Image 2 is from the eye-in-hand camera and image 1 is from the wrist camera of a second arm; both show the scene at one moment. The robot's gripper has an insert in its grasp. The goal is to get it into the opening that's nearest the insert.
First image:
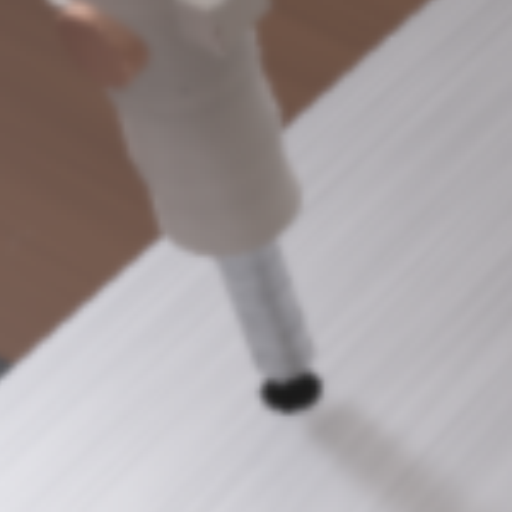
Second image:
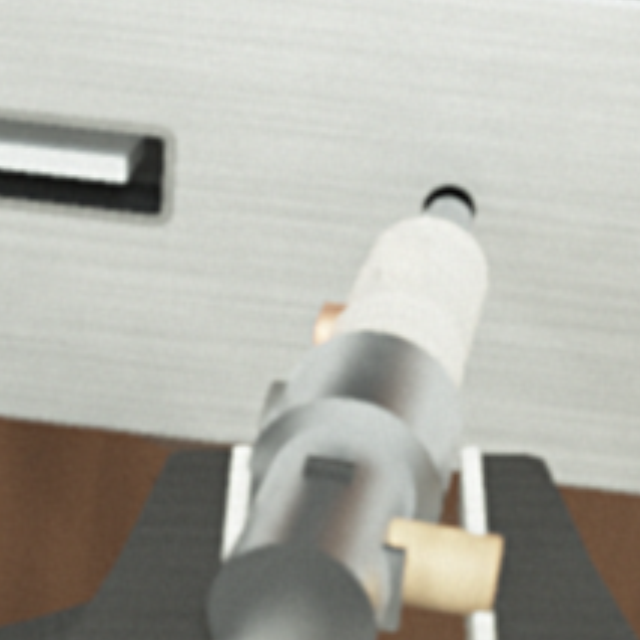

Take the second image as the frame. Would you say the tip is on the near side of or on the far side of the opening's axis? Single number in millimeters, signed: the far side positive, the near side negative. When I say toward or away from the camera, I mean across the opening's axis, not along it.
0
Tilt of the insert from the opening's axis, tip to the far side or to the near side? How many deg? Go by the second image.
far side, 0.9 degrees
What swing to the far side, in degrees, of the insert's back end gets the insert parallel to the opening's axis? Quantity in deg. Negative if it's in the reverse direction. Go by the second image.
0.9
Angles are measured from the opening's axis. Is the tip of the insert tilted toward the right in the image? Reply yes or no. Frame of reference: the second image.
yes
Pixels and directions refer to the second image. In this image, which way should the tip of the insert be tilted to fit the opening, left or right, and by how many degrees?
Left, 5.4 degrees
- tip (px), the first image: (284, 358)
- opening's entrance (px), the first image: (291, 390)
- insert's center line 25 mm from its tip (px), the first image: (186, 78)
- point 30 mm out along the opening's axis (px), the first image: (207, 33)
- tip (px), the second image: (448, 222)
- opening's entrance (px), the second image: (448, 210)
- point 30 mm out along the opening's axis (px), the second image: (441, 334)
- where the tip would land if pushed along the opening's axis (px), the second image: (448, 211)
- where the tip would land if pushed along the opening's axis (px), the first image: (292, 390)
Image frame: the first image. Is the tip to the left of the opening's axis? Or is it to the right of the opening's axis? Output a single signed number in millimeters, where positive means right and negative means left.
0
